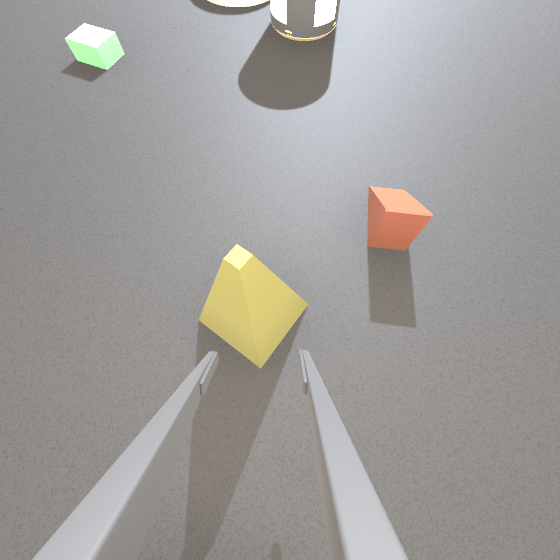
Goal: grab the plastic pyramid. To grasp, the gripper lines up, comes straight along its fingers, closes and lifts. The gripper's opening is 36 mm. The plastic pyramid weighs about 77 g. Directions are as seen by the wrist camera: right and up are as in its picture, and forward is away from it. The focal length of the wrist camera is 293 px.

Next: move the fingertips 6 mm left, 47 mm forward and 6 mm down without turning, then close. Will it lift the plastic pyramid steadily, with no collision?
No

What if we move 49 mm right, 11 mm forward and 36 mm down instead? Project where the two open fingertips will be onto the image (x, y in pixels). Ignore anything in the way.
(323, 423) and (397, 423)
